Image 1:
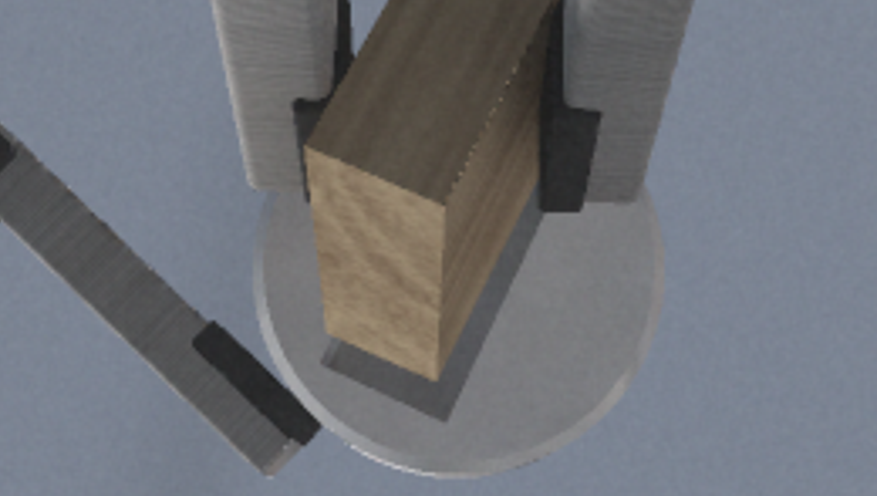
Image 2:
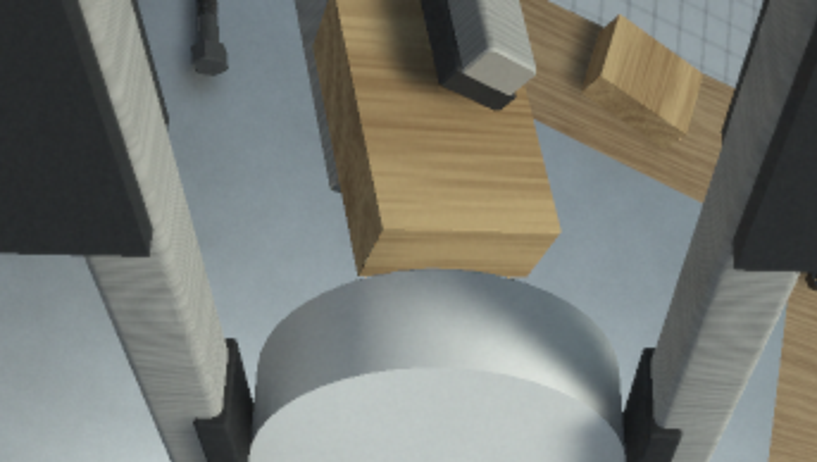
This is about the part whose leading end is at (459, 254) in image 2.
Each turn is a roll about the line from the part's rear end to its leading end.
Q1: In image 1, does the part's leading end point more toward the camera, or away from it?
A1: away
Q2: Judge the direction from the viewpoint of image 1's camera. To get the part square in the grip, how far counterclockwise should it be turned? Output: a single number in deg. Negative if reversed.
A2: 23
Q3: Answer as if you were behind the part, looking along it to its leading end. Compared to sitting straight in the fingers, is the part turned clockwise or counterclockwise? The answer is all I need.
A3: clockwise
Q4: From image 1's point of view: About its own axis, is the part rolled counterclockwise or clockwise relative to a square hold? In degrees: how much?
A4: clockwise, 23°
